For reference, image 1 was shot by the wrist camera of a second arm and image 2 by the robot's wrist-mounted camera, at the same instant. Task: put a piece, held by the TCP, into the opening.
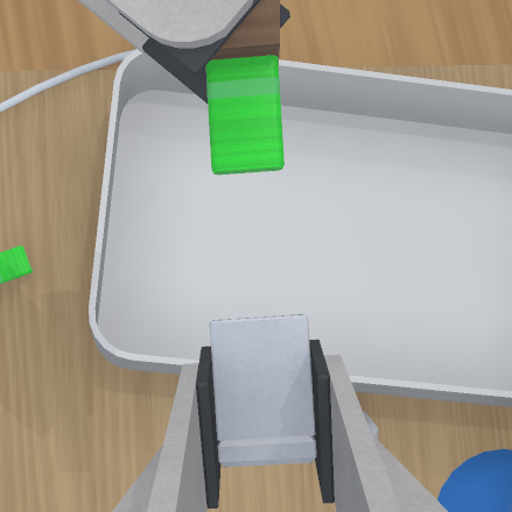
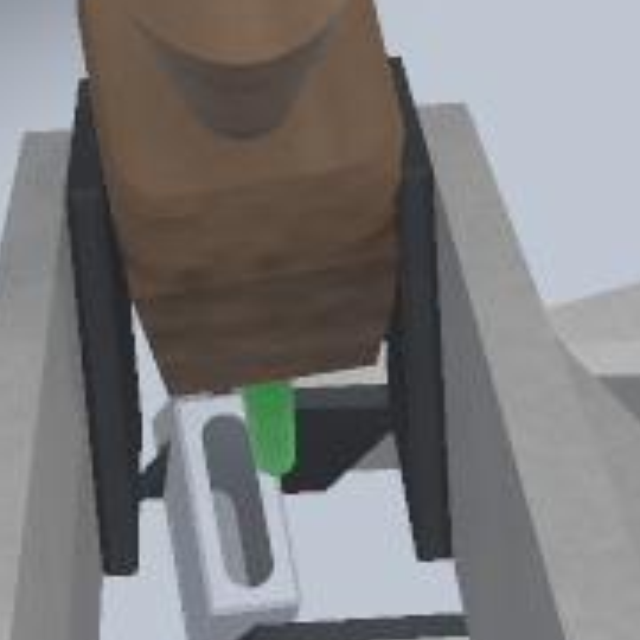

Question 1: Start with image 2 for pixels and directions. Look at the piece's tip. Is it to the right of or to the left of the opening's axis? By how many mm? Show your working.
Leading end at (260,387), opening at (237,499)
Gap along the axis ≈ 25.5 mm
Pushed straight in, it lands at (237,500)
Its miss has a component of 0.7 px right
Scale that way ≈ 13.44 px/mm
Offset = 0.7 / 13.44 = 0.1 mm
=> right, 0.1 mm
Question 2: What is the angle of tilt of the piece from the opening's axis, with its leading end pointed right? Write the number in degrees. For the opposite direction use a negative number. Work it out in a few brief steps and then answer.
Leading end at (260,387)
50 mm back along its center line: (234,46)
If it were straight, that would be at (332,37)
The difference has a component of 93.9 px left
At about 20.93 px/mm, that's 93.9 / 20.93 = 4.5 mm
Its tail end leans asin(4.5 / 50) = 5° that way, so its leading end points right
=> 5
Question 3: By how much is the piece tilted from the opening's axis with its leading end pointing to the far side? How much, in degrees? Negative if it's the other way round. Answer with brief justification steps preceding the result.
Leading end at (260,387)
50 mm back along its center line: (234,46)
If it were straight, that would be at (332,37)
The difference has a component of 25.4 px to the near side
At about 18.34 px/mm, that's 25.4 / 18.34 = 1.4 mm
Its tail end leans asin(1.4 / 50) = 2° that way, so its leading end points to the far side
=> 2
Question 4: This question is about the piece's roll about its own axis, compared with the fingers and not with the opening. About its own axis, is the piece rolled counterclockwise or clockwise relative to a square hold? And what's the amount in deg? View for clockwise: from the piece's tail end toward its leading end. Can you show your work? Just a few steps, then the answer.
Across its leading end, its midline runs from (241,390) to (280,383)
Square in the fingers, that would run from (240,388) to (280,385)
So it's rolled about 6° counterclockwise
=> counterclockwise, 6°
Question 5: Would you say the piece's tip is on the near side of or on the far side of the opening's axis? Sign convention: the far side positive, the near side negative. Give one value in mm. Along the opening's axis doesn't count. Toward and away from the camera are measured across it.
-0.1
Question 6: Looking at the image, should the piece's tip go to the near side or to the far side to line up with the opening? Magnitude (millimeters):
far side, 0.1 mm
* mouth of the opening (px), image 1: (258,317)
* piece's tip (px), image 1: (248,170)
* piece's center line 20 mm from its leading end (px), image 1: (241,58)
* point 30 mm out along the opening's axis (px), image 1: (247,144)
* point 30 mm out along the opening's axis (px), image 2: (265,361)
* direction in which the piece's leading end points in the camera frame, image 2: [0.14, 0.46, 0.88]
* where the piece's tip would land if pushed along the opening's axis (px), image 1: (257,317)
